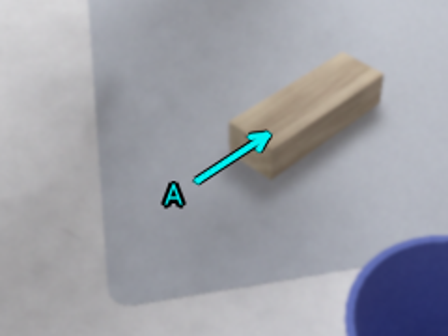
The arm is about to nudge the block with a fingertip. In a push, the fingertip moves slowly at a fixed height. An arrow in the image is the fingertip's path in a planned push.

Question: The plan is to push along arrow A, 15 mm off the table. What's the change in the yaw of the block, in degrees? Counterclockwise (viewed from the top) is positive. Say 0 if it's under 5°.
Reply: 0
